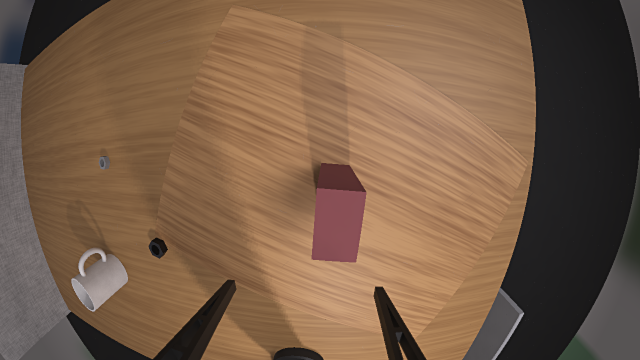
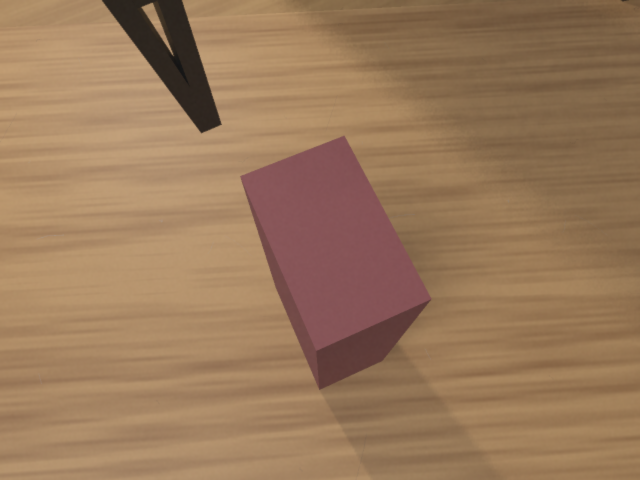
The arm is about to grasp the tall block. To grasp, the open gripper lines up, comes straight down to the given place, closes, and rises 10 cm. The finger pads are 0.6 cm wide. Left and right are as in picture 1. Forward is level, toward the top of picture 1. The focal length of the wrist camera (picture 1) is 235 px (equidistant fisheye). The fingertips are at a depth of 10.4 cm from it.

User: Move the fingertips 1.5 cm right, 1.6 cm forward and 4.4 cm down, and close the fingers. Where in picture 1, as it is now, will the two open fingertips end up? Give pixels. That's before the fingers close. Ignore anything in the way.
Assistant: (278, 225) and (387, 226)

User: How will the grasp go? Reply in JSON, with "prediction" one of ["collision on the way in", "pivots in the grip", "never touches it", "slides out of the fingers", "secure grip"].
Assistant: {"prediction": "never touches it"}

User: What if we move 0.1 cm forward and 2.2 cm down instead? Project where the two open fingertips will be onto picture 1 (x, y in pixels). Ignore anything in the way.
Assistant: (247, 262) and (367, 266)

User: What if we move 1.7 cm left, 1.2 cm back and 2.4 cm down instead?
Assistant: (226, 273) and (336, 282)

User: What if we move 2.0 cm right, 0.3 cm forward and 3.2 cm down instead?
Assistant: (283, 252) and (397, 252)

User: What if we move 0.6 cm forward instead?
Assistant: (233, 274) and (375, 281)

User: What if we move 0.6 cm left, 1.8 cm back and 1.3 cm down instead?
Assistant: (238, 294) and (357, 301)

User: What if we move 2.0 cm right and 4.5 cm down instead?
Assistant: (287, 246) and (392, 247)

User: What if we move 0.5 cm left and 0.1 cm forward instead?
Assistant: (225, 282) and (363, 290)
